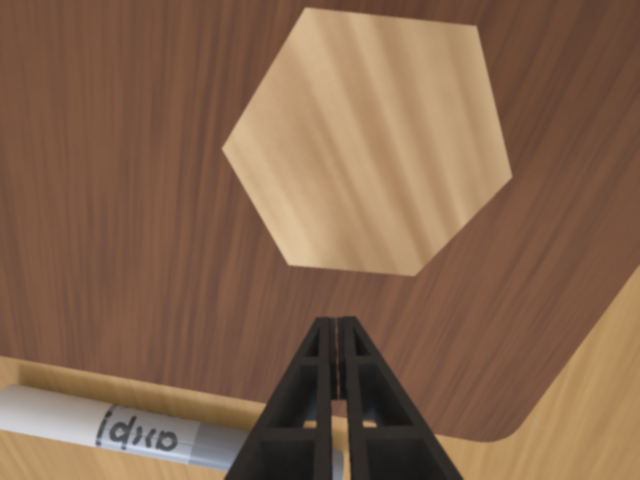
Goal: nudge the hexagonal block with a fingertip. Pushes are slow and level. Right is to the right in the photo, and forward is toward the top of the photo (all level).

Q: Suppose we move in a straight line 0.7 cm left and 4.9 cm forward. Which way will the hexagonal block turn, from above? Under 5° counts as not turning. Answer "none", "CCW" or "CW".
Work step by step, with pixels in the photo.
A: The push goes from [336, 335] to [310, 164].
In the photo, it goes mostly up.
The center of mass is at [361, 142]. Projected to the push's height, it's at [364, 150].
The push's line passes left of the center of mass.
Pushing up, left of the center of mass, turns it clockwise.
Answer: CW

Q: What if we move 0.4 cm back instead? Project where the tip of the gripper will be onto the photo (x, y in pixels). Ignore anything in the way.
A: [336, 345]

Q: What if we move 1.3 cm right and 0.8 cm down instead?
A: [378, 316]
